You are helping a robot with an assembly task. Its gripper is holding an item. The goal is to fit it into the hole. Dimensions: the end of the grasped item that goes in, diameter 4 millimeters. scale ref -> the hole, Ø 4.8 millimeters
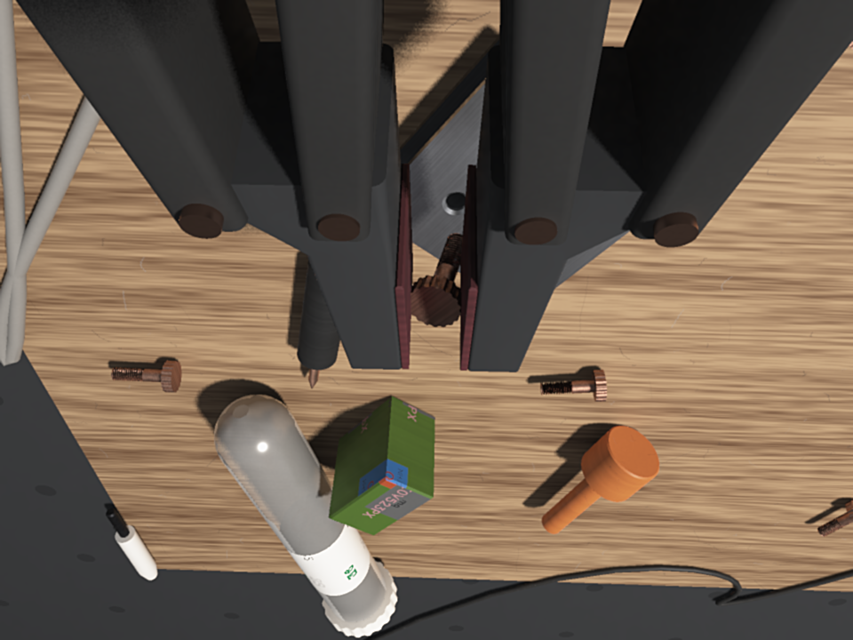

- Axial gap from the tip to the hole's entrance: 21.4 mm
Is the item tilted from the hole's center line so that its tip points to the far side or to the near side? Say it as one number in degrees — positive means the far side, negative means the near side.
1
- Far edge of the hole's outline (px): [456, 212]
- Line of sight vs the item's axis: 40°
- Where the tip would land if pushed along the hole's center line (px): [456, 177]
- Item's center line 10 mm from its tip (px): [445, 274]
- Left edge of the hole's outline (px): [445, 203]
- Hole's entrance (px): [456, 203]
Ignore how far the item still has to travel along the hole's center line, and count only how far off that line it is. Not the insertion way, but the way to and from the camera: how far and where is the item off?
6.8 mm too close to the camera
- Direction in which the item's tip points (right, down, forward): [0.25, -0.68, 0.69]
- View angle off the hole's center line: 36°
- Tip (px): [457, 240]
